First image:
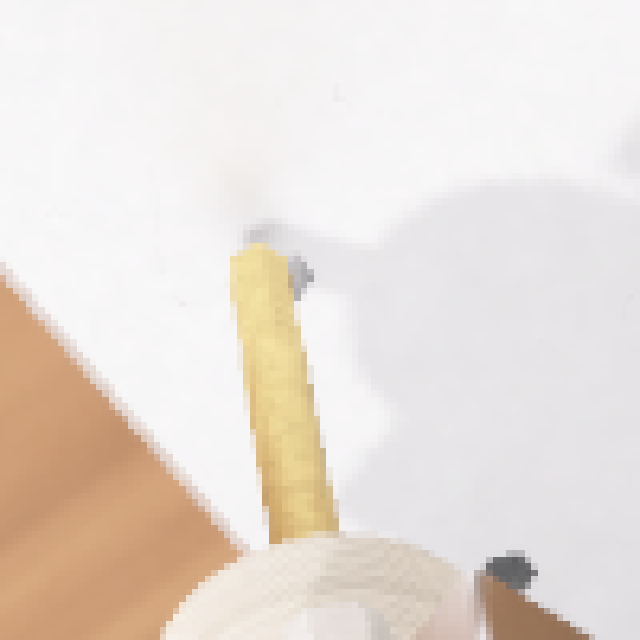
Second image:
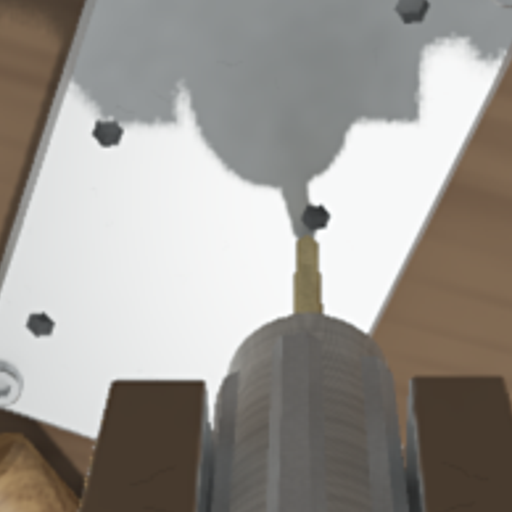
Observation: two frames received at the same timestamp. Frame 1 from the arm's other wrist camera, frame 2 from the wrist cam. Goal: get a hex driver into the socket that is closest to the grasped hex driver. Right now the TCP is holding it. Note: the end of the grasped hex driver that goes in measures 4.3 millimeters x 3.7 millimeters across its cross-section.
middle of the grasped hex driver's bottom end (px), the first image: [256, 268]
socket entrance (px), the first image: [280, 278]
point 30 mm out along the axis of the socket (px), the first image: [333, 560]
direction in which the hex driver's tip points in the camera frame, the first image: [-0.16, -0.75, 0.64]
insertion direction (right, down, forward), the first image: [-0.16, -0.75, 0.64]
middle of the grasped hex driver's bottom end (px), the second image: [307, 247]
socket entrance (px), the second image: [316, 217]
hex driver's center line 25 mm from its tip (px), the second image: [308, 328]
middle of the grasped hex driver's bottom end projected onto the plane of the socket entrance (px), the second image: [307, 238]
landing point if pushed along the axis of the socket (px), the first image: [252, 240]

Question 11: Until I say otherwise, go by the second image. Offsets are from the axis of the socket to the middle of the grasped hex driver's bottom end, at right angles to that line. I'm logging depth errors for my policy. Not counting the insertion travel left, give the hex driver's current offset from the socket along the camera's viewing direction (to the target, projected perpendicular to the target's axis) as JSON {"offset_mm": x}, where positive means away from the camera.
{"offset_mm": 3.3}

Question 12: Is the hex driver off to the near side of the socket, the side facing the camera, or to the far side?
far

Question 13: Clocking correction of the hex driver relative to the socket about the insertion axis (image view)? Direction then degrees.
CW 24 deg

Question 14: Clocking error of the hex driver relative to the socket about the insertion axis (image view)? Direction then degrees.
CCW 24 deg

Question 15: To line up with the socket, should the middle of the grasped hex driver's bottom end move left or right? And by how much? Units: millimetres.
right, 1.5 mm

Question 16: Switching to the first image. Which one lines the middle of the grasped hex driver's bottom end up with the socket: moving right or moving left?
right
